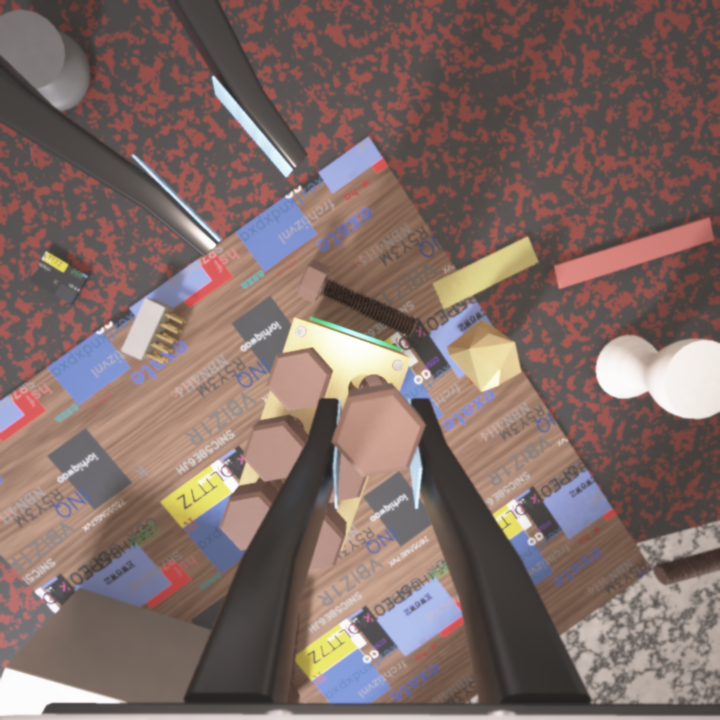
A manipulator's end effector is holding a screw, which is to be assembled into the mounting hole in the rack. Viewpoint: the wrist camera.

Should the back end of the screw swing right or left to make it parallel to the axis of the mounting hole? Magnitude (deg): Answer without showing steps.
right, 1 deg
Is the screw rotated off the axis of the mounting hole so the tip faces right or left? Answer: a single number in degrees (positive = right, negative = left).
1
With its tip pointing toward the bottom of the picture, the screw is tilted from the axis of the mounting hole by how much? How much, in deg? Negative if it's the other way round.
0
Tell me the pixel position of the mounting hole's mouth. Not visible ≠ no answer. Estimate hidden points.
(363, 389)
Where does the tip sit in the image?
(373, 388)
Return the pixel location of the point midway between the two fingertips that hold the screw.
(374, 416)
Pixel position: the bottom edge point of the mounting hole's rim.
(363, 404)
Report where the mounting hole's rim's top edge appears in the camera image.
(363, 374)
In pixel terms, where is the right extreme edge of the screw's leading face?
(387, 388)
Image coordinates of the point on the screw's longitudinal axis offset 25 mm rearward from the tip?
(374, 397)
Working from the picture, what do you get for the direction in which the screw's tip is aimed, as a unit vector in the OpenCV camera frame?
[0.01, -0.08, 1.00]
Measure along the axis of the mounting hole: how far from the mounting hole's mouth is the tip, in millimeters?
Hard to tell from nearly end-on: roughly 0 to 5 mm. A look from the side would settle it.
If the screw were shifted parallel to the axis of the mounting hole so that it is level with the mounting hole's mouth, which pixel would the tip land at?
(373, 388)
